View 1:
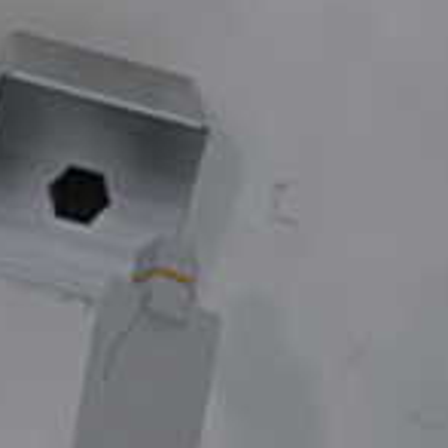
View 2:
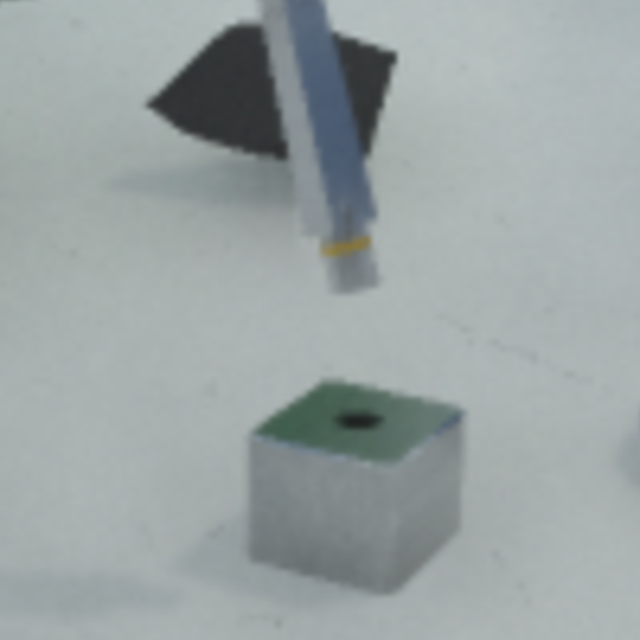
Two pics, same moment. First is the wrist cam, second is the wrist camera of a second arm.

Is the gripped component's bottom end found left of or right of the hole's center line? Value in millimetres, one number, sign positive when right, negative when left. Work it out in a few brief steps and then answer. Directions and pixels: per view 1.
Tip at (169, 260), hole at (79, 195)
Gap along the axis ≈ 18.4 mm
Pushed straight in, it lands at (157, 186)
Its miss has a component of 78.6 px right
Scale that way ≈ 10.93 px/mm
Offset = 78.6 / 10.93 = 7.2 mm
=> 7.2
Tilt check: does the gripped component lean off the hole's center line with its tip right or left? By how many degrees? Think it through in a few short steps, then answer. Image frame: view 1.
Tip at (169, 260)
20 mm back along its center line: (138, 429)
If it were straight, that would be at (185, 365)
The difference has a component of 52.2 px left
At about 14.23 px/mm, that's 52.2 / 14.23 = 3.7 mm
Its rear end leans asin(3.7 / 20) = 11° that way, so its tip points right
=> 11° right
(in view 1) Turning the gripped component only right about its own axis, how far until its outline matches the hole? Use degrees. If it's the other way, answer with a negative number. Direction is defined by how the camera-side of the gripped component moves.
-4
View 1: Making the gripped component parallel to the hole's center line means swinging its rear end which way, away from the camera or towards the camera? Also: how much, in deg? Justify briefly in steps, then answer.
If it were straight, the gripped component would be seen about 22° from end-on
It's seen about 37° from end-on
Its rear end leans 37 - 22 = 15° away from the camera, so its tip points towards the camera
=> 15° towards
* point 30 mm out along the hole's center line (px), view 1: (82, 328)
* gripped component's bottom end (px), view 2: (356, 289)
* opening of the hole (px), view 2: (358, 420)
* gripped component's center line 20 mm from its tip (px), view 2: (315, 108)
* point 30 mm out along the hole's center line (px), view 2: (362, 168)
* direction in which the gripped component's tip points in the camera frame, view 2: [0.22, 0.96, 0.16]
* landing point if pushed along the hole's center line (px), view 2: (353, 445)
